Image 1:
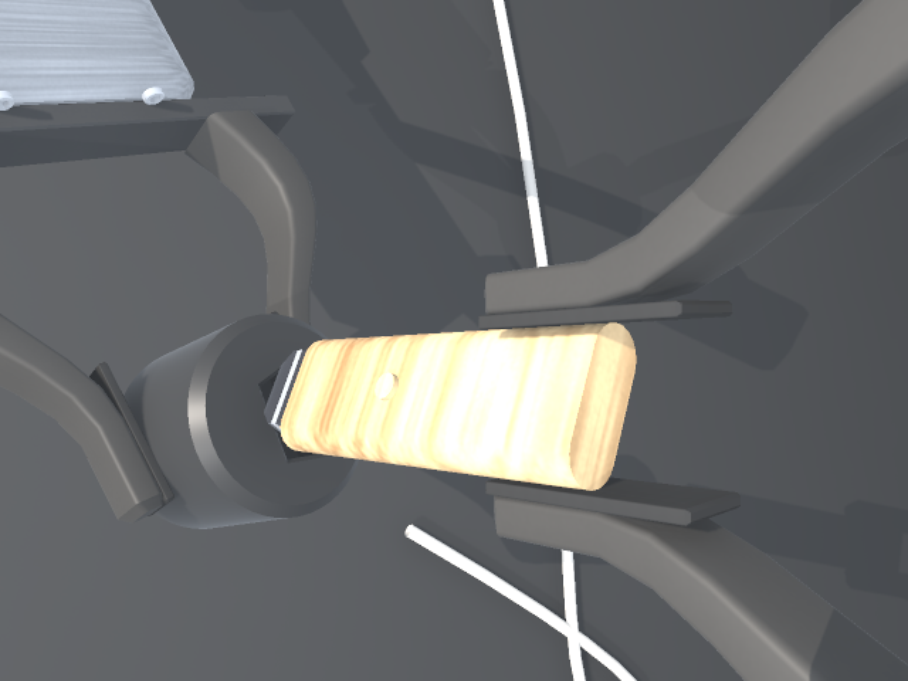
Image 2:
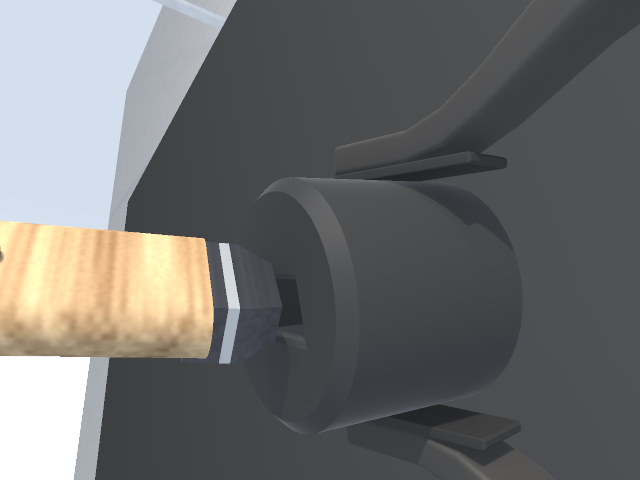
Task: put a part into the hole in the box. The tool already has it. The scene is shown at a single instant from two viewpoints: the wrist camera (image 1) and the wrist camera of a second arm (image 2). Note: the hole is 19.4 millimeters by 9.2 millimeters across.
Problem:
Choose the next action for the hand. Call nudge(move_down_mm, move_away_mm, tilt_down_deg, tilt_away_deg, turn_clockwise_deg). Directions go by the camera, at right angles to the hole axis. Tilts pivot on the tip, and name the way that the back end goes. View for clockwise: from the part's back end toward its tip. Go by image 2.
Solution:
nudge(1.5, 4.8, 8, -9, -40)
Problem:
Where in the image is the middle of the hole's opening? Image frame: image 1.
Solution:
(294, 414)
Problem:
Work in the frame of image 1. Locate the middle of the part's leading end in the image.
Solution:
(284, 393)
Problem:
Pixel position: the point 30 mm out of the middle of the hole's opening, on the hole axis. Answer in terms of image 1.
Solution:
(394, 385)
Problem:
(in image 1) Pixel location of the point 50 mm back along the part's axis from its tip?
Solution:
(462, 399)
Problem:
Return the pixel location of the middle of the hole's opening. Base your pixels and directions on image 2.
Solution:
(272, 307)
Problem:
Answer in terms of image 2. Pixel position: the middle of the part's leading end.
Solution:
(272, 298)
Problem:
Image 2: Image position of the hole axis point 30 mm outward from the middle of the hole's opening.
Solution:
(68, 328)
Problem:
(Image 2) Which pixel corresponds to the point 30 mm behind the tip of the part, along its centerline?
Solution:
(53, 286)
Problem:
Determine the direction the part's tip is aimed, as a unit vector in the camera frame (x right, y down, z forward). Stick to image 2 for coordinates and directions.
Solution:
[0.93, 0.09, 0.35]
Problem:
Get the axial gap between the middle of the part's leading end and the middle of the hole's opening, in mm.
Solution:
2.2 mm
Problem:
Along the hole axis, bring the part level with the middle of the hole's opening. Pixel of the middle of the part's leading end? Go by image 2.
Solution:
(285, 296)
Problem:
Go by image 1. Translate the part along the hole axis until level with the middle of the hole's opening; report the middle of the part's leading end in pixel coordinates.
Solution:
(278, 395)
